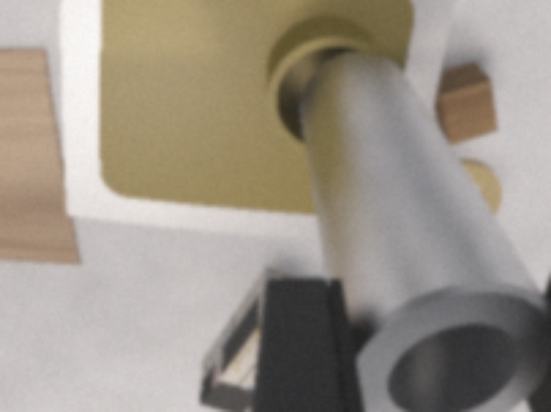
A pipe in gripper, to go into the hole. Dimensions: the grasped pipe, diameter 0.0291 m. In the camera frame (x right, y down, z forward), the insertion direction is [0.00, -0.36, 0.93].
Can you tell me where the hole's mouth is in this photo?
(333, 100)
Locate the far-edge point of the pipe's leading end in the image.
(371, 153)
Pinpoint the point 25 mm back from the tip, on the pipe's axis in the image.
(372, 147)
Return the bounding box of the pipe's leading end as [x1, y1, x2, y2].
[300, 51, 411, 156]
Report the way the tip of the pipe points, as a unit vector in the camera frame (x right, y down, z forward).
[0.01, -0.30, 0.95]
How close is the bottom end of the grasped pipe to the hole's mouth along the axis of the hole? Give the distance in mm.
2 mm
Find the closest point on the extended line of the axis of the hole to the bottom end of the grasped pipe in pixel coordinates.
(334, 103)
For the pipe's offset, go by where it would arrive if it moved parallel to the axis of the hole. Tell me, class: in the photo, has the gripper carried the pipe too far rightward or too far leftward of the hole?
It has carried it too far rightward.
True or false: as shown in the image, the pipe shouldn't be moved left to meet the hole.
False
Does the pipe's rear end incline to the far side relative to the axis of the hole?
no
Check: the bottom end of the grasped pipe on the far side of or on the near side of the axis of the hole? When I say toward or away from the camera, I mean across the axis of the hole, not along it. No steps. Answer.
far side
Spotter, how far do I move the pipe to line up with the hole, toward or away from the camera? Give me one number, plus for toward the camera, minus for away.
+3 mm
